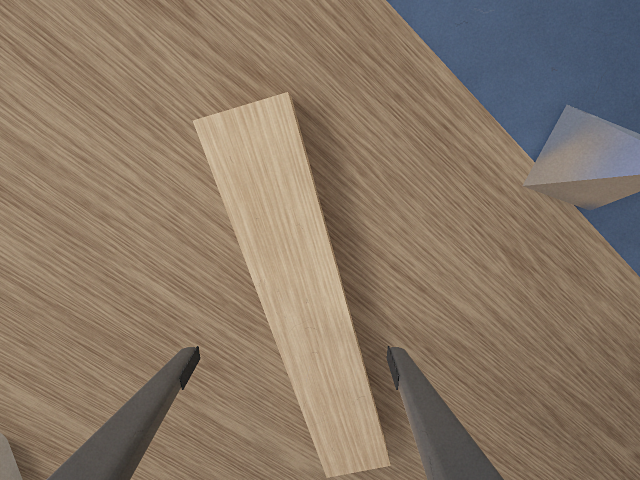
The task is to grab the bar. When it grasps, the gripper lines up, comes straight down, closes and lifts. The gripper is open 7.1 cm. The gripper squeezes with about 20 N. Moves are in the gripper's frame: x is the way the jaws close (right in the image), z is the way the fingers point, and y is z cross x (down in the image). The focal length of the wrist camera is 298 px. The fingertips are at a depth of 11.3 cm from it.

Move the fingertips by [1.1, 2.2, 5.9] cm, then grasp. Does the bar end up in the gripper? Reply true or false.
true

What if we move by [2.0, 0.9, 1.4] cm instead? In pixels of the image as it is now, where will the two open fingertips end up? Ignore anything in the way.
[260, 348] and [424, 348]

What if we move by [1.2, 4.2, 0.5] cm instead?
[242, 425] and [405, 425]
